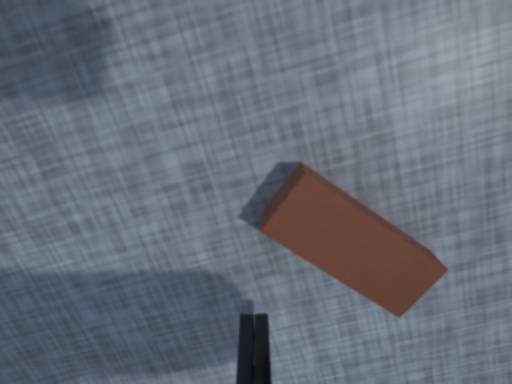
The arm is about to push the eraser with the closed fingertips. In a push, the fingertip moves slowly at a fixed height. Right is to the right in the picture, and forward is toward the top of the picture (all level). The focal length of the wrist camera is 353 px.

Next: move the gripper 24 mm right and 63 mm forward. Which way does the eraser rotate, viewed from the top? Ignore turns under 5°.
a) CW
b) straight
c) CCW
a

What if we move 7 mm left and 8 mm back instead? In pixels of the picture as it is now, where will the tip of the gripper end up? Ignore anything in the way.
(234, 341)

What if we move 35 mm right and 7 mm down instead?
(346, 310)
